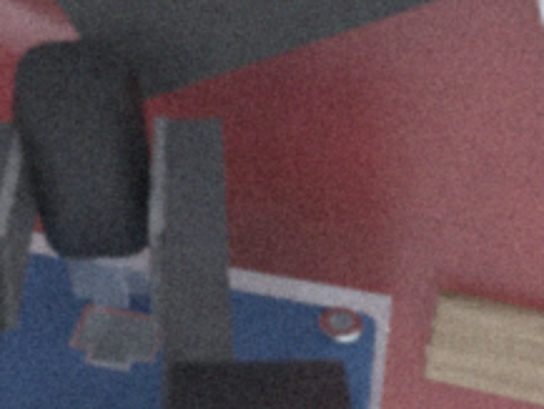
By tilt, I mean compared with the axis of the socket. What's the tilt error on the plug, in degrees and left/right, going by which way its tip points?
4° right
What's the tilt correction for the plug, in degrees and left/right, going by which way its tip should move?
4° left
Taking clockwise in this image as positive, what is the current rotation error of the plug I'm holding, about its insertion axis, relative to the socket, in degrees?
-15°
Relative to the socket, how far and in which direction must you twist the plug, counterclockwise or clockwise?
Twist it 15° clockwise.
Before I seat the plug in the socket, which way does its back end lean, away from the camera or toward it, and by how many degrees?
Toward the camera, by 15 degrees.
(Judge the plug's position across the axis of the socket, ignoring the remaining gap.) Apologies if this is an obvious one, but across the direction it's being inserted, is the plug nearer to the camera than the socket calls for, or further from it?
further
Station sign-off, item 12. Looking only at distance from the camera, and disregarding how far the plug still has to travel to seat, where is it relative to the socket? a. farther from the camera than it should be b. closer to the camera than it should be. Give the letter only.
a
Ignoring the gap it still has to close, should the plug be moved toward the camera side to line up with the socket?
Yes
